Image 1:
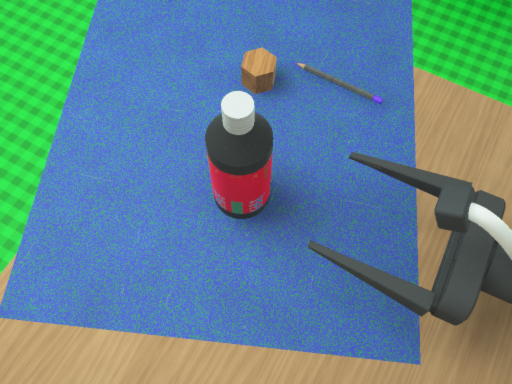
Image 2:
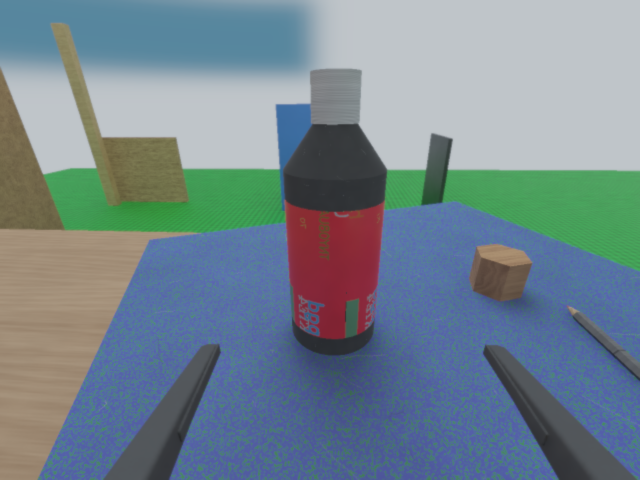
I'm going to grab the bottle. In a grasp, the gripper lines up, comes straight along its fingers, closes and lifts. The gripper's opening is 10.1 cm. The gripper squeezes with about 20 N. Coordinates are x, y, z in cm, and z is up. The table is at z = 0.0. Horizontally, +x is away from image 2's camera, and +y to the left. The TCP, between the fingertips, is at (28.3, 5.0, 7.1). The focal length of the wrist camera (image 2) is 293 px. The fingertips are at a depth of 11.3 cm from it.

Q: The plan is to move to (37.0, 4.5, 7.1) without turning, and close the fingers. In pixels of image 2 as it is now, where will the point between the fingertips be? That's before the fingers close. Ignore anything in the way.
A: (344, 248)

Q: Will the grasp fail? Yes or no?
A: No

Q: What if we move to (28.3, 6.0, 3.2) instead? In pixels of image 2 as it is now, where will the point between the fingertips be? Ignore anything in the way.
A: (324, 416)

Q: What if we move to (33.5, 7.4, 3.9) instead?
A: (298, 323)

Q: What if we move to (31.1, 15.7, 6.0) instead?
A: (125, 323)

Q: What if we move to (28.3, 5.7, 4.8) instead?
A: (330, 389)

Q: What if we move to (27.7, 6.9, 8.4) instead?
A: (297, 333)

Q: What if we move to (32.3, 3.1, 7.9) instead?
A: (382, 274)

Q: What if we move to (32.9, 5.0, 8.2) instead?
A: (343, 264)

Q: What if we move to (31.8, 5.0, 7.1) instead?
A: (344, 295)
